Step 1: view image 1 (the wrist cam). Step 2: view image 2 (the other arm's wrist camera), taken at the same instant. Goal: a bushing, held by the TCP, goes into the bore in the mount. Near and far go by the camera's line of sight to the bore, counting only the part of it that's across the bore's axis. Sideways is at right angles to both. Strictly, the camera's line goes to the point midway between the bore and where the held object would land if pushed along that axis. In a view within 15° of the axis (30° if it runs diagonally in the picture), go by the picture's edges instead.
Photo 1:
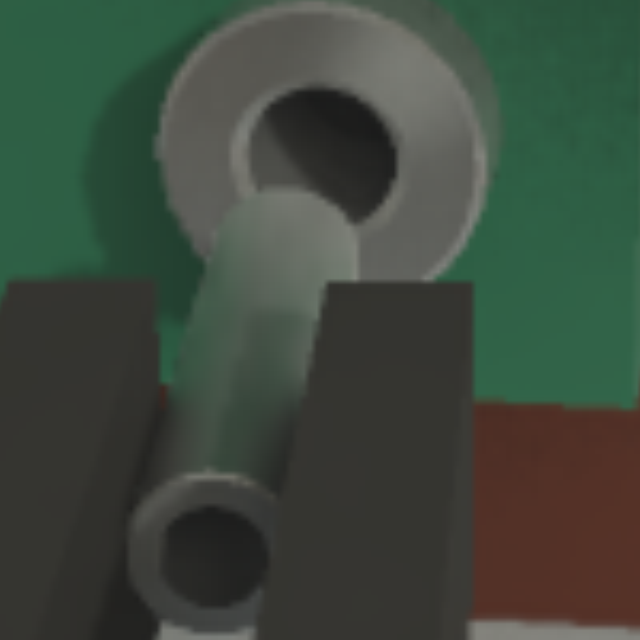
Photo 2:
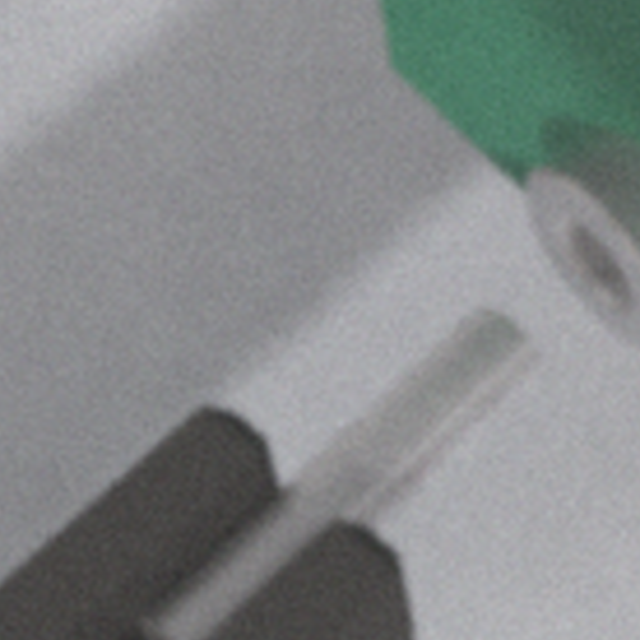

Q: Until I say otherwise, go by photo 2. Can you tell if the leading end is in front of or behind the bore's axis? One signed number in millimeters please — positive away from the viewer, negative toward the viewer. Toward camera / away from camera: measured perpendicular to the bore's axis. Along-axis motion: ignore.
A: +2

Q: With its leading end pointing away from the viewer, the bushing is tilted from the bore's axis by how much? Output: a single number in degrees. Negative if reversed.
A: +3

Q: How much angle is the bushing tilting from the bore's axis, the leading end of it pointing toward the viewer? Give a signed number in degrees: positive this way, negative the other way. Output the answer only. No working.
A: -3

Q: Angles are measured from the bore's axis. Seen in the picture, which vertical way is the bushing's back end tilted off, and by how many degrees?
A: Down, 5°
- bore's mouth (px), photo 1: (319, 163)
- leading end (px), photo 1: (285, 256)
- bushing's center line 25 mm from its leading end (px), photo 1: (223, 514)
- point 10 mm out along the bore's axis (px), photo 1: (274, 245)
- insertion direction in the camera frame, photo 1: [0.11, -0.32, 0.94]
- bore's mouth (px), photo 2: (593, 265)
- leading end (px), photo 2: (510, 342)
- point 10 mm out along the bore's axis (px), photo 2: (474, 357)
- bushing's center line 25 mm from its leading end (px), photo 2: (216, 618)
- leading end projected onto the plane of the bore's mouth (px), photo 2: (593, 277)
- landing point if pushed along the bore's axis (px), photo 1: (317, 198)
